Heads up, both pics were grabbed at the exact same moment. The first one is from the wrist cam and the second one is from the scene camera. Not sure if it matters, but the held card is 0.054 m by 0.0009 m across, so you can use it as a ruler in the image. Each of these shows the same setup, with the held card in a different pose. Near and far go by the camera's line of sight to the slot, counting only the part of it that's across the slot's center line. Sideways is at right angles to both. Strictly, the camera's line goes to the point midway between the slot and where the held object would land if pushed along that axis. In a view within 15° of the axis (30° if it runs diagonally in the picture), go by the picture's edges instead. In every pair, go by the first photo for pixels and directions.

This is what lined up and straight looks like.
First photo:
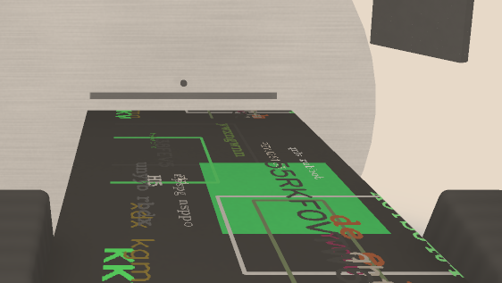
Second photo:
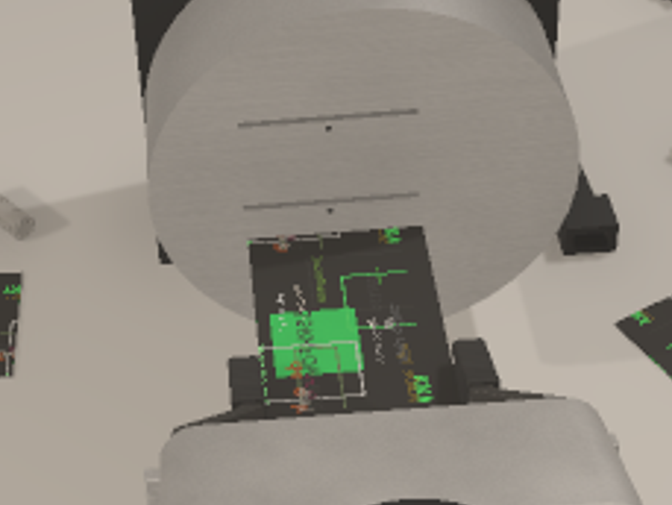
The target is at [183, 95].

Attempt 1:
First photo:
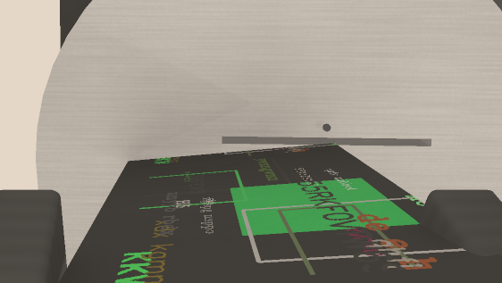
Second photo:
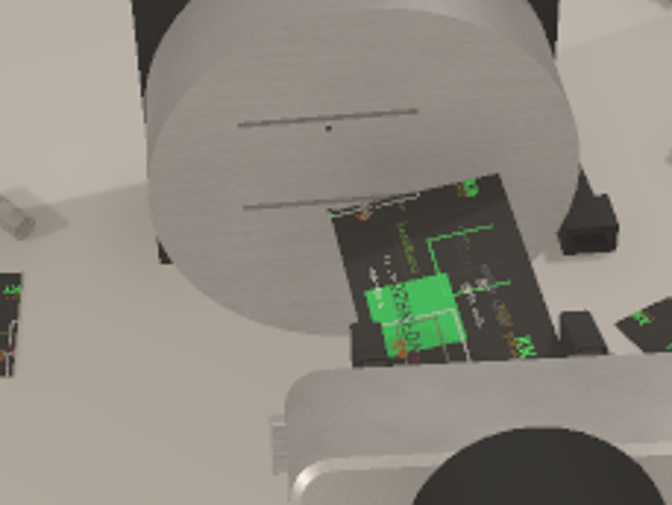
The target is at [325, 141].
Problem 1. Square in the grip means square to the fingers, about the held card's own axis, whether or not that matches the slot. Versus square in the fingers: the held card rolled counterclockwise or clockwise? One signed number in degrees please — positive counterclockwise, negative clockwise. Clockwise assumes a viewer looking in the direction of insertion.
6.6
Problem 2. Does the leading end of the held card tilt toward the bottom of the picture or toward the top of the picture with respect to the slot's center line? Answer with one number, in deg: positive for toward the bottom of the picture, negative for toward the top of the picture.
7.8
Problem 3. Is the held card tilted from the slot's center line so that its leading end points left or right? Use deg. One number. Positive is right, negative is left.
5.3
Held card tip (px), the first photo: [228, 153]

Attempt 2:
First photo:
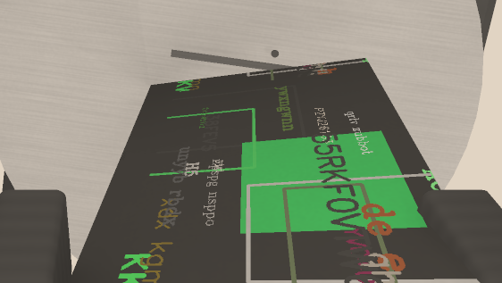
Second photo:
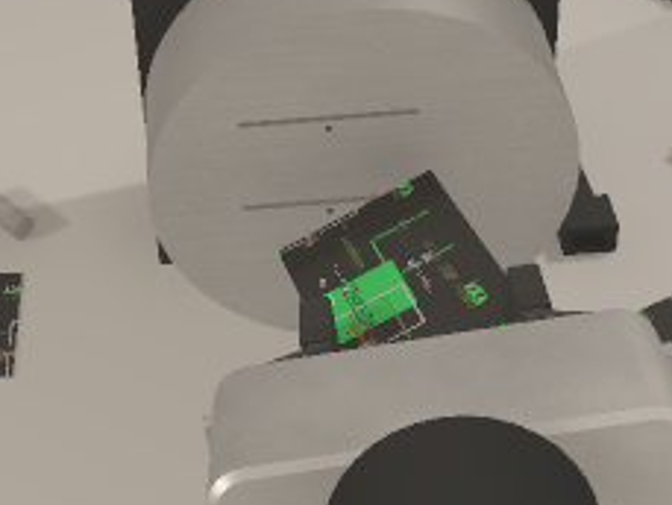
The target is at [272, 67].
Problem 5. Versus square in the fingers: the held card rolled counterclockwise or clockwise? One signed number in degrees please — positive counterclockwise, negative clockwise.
14.0
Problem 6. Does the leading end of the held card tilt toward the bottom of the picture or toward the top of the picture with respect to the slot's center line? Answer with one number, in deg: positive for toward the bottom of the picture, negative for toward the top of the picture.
-11.1
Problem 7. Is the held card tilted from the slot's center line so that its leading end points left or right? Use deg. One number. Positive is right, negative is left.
11.7
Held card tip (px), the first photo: [252, 73]

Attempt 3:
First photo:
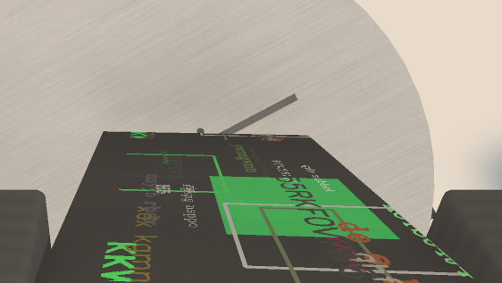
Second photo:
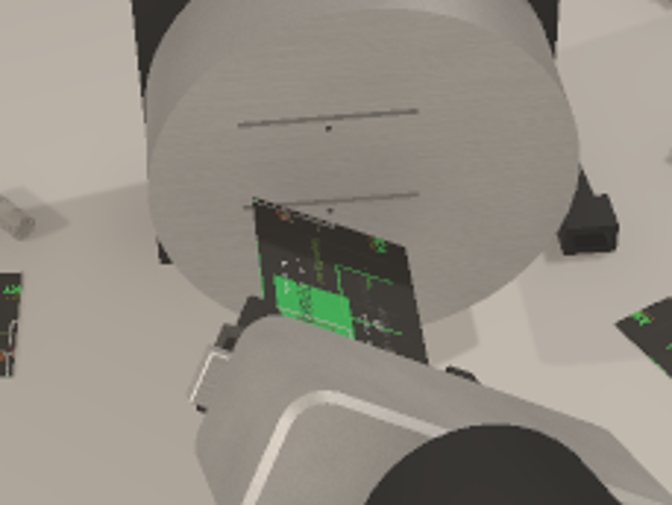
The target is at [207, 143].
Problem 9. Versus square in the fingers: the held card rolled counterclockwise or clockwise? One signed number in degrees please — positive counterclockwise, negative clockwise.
-0.2
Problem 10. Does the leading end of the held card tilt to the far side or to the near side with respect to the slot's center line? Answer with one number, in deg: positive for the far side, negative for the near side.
0.0
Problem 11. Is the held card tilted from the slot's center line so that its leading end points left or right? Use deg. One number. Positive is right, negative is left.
0.0
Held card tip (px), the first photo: [204, 134]

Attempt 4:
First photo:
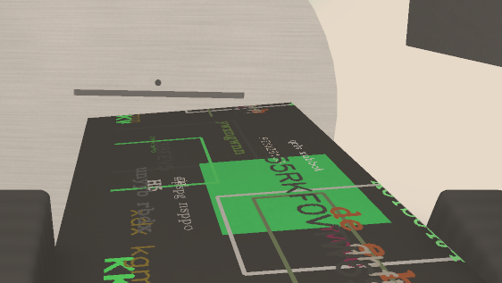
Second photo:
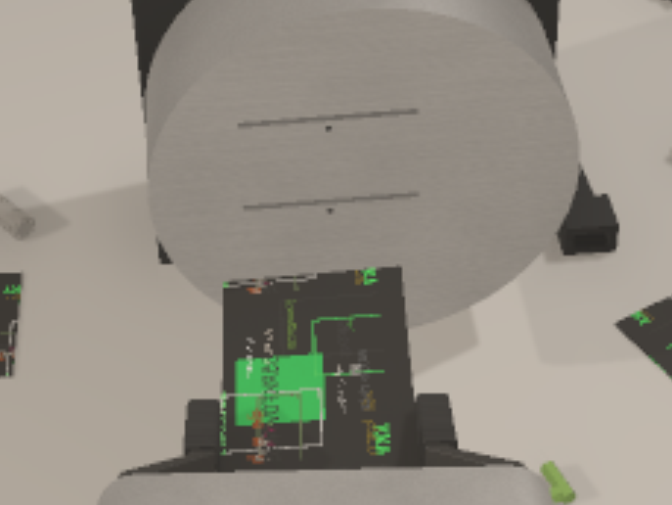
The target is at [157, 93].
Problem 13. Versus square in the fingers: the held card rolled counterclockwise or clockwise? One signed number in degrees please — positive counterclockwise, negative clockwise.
4.6
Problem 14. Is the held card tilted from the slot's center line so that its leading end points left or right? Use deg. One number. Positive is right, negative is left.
-3.9
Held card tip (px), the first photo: [189, 111]
